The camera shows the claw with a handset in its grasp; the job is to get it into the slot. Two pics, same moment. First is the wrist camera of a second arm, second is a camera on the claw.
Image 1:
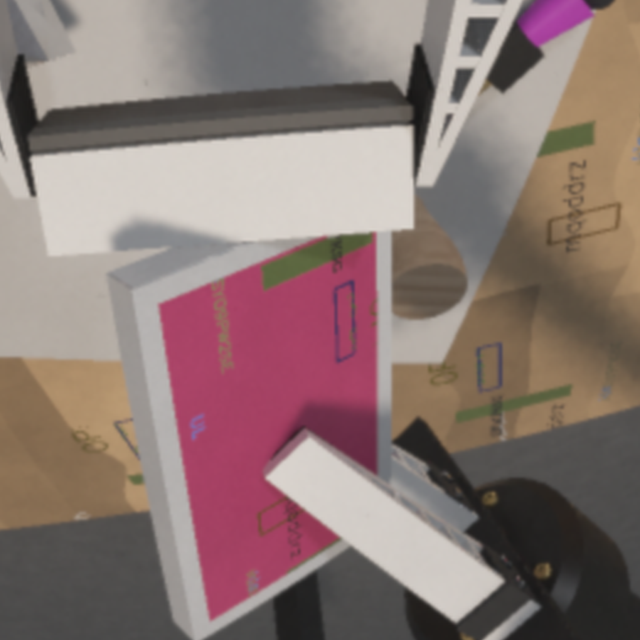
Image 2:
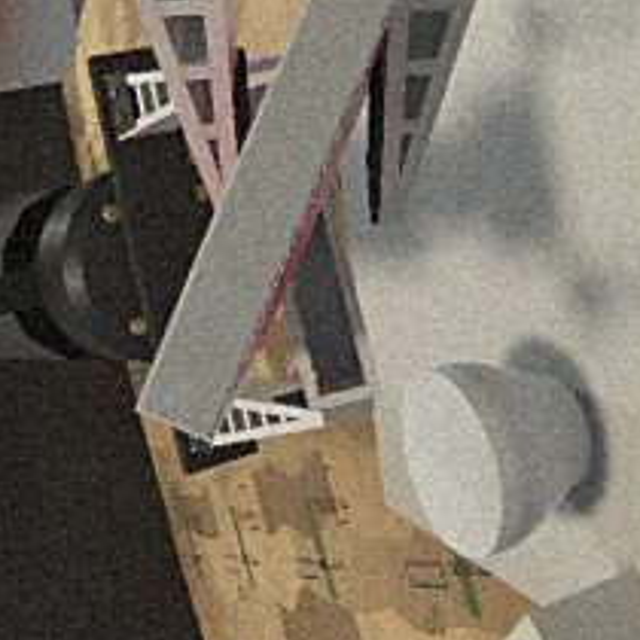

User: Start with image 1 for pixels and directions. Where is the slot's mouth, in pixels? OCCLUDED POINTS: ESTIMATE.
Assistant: x=229, y=226

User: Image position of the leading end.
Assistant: x=259, y=225

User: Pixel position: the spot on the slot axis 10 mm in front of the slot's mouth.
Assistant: x=234, y=271

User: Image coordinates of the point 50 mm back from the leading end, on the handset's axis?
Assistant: x=276, y=425

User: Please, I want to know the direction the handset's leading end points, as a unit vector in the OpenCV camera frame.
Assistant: [-0.08, -0.92, -0.39]

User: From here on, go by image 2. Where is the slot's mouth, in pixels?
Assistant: x=303, y=237

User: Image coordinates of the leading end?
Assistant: x=294, y=209

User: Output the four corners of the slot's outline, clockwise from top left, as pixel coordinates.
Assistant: x=239, y=90, x=287, y=78, x=367, y=384, x=319, y=397

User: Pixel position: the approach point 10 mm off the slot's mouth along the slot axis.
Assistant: x=302, y=235

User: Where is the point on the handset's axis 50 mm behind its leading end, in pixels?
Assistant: x=289, y=192

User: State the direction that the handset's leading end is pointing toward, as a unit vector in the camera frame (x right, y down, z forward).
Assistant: [-0.02, -0.01, 1.00]

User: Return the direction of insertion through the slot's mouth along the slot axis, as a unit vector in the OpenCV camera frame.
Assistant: [-0.02, -0.01, 1.00]

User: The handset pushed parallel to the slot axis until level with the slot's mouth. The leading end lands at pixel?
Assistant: x=294, y=209

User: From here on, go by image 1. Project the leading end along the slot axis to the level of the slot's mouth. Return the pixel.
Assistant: x=259, y=224

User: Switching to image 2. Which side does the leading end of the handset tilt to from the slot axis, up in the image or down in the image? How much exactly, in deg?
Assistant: 0°

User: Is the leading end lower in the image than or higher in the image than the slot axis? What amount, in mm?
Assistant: Higher, 5.8 mm

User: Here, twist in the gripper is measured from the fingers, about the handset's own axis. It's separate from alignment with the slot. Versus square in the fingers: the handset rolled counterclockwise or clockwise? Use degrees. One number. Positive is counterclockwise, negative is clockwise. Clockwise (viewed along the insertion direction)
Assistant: -24

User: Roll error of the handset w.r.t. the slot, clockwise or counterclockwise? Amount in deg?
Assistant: Clockwise, 37°

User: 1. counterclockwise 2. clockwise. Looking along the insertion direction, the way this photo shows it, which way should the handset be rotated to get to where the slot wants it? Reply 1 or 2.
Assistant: 1
